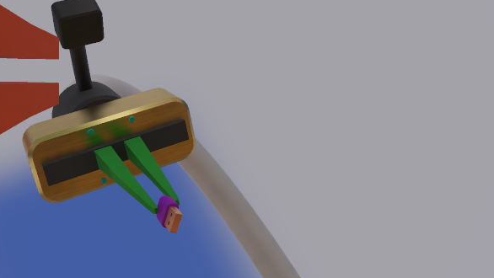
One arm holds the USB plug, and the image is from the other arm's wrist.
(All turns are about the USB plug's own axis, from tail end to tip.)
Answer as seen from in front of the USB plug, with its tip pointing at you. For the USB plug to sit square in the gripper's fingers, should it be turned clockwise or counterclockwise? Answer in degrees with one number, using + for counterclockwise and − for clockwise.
31.1

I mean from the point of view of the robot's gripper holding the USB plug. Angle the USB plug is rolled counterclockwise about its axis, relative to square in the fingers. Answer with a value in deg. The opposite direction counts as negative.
31.1
